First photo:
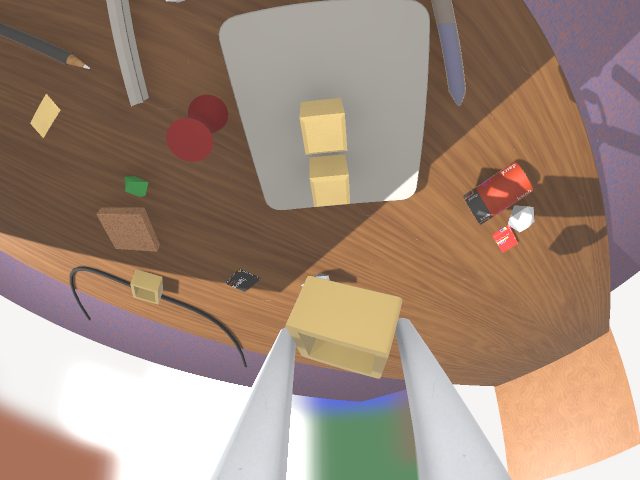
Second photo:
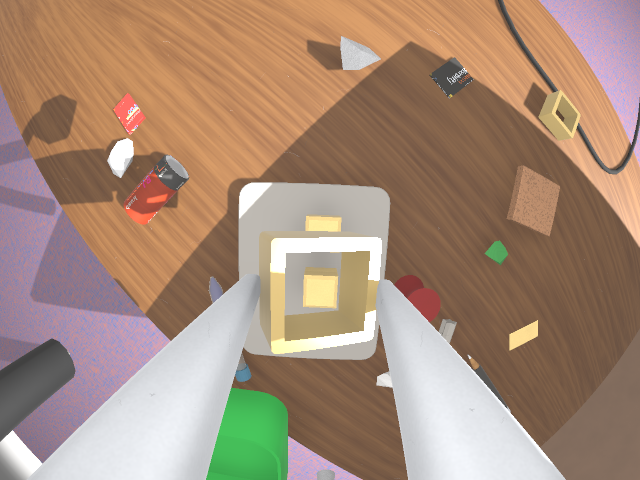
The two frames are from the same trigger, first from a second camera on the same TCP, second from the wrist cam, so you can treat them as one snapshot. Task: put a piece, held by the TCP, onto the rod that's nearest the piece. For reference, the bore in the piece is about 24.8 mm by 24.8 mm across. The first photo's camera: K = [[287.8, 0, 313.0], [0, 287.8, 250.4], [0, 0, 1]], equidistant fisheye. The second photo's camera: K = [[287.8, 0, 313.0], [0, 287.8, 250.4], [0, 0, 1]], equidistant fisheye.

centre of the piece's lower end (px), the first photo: (354, 308)
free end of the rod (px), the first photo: (330, 193)
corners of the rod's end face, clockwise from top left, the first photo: (313, 182), (345, 180), (346, 203), (317, 206)
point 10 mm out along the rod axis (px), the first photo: (331, 205)
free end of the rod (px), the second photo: (322, 234)
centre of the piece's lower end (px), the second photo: (306, 279)
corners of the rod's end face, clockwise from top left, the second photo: (309, 219), (338, 221), (336, 249), (307, 248)
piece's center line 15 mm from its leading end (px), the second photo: (323, 292)
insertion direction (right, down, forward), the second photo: [0.03, -0.18, 0.98]
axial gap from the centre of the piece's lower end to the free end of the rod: 74.2 mm
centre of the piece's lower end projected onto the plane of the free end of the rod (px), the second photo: (313, 244)
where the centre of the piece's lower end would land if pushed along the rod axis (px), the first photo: (340, 183)
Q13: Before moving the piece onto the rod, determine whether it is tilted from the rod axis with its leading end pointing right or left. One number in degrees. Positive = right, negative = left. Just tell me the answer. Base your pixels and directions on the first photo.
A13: 21
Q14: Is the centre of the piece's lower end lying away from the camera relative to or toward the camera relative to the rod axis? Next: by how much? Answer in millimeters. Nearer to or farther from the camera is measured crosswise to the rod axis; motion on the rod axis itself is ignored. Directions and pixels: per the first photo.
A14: toward, 6.1 mm
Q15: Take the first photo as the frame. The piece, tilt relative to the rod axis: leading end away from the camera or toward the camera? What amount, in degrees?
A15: toward, 1 degree
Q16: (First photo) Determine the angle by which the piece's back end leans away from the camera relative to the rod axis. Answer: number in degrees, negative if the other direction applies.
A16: 1
